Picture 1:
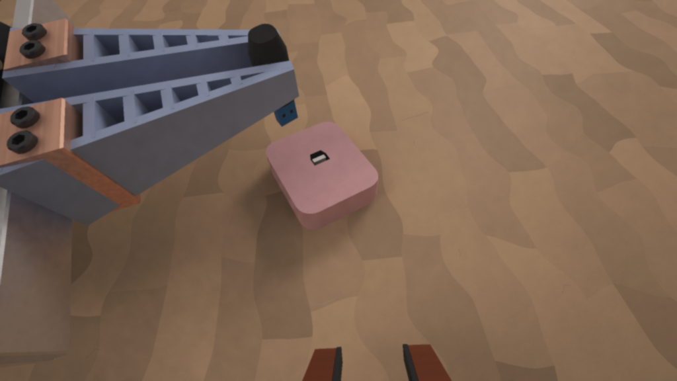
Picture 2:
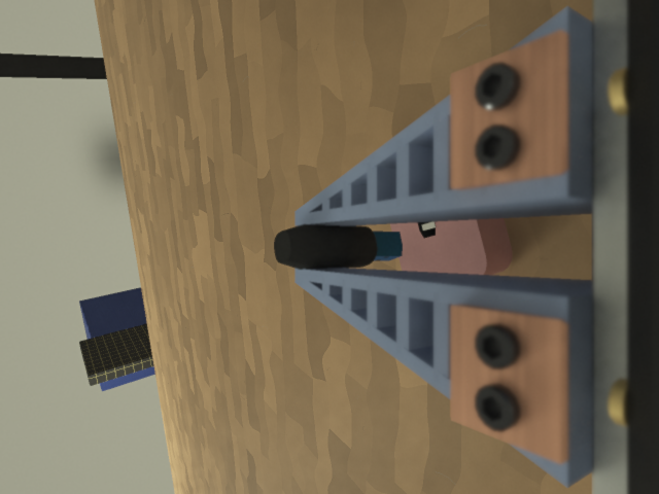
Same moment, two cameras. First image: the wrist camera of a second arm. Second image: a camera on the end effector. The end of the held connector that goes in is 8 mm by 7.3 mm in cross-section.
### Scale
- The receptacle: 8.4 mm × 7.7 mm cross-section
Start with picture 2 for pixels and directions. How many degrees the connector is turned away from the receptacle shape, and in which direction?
6° counterclockwise
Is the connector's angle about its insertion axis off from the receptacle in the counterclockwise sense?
Yes.
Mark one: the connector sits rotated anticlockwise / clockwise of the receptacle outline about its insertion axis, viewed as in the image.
anticlockwise
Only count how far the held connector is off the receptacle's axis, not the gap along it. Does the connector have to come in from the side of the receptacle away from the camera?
No
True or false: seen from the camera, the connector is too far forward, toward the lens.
True
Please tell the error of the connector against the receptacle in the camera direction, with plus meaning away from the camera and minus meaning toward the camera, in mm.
-11 mm
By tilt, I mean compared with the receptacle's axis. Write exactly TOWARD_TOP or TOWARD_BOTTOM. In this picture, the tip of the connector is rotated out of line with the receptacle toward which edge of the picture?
TOWARD_BOTTOM
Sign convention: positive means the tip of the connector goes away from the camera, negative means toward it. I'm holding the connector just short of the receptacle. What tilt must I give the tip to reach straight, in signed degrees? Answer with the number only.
-4
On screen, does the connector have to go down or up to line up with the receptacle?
Up
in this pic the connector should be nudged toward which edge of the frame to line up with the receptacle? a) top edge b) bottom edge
a
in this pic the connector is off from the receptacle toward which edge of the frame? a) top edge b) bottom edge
b
